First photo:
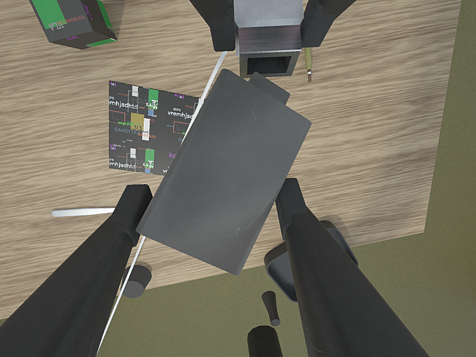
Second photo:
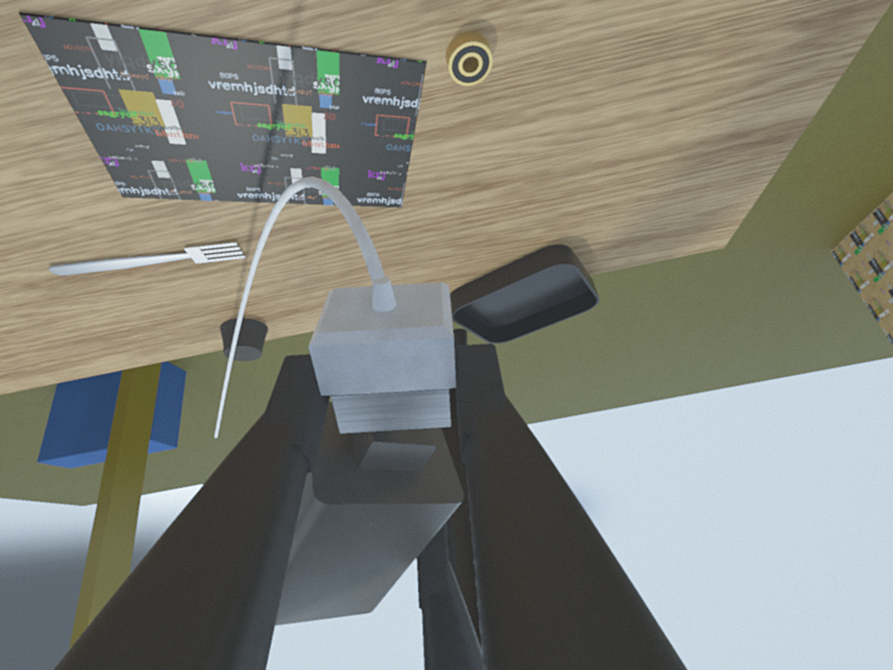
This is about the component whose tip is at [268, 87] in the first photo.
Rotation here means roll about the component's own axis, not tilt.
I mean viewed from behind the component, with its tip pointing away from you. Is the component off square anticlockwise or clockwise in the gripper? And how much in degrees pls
Clockwise, 16 degrees

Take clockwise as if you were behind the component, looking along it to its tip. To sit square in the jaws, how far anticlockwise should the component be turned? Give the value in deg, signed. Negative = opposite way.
16

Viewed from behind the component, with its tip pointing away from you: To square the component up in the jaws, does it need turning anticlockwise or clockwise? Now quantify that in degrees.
Anticlockwise, 16 degrees

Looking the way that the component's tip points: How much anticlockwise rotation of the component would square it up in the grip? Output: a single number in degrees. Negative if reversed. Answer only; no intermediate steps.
16
